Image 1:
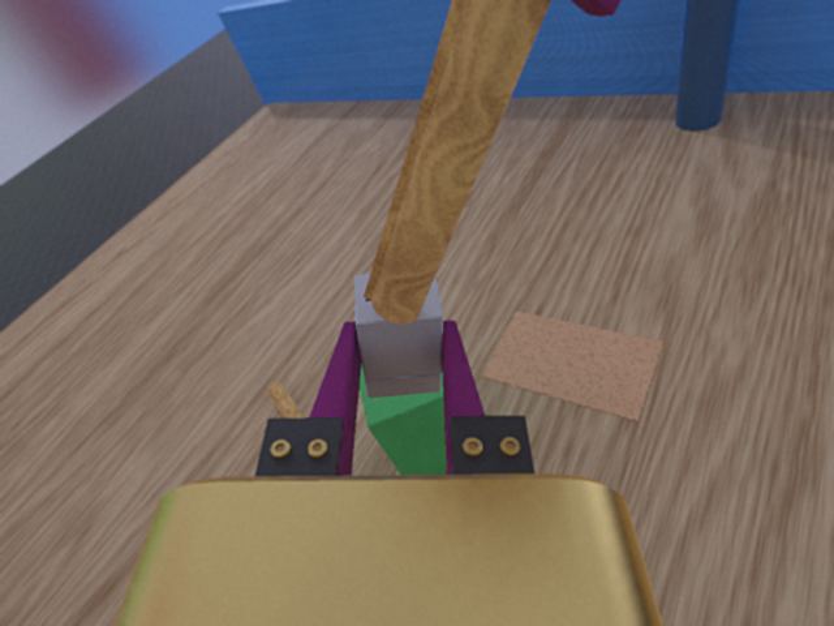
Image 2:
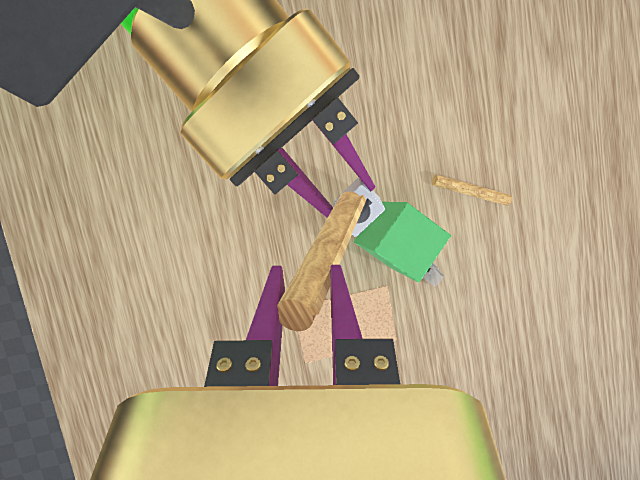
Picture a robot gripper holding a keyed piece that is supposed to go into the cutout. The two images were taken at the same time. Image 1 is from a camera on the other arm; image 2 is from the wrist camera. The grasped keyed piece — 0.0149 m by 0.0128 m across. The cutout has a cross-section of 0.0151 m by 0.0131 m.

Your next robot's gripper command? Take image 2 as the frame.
Tilt the keyed piece's tail end 12° right and 12° up in the image, pivoting on its tip. Twist it 20° counterclockwise, as seen from its tail end. Move the keyed piece 4.5 mm right and 5.3 mm down in the image. Then slide it straight in.
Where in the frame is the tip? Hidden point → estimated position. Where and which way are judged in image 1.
(396,305)
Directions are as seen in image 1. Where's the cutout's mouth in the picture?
(397,294)
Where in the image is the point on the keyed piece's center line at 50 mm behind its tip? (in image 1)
(462,124)
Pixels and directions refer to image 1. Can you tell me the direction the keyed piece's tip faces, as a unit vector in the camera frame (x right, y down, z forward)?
[-0.28, 0.68, 0.68]
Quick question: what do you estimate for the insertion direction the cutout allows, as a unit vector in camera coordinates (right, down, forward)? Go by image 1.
[0.02, 0.68, 0.73]
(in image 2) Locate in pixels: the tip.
(350,202)
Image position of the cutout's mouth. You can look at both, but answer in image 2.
(358,211)
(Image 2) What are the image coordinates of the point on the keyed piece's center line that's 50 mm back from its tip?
(327,248)
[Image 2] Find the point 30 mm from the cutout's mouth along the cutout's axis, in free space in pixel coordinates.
(360,224)
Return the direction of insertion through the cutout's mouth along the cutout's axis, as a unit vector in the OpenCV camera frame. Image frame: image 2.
[0.05, -0.27, 0.96]
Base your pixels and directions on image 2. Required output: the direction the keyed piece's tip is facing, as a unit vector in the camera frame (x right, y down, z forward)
[0.26, -0.46, 0.85]
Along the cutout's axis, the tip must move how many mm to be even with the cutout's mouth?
3.1 mm
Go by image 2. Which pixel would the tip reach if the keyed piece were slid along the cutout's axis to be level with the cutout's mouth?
(350,201)
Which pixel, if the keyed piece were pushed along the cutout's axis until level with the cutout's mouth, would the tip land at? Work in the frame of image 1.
(396,313)
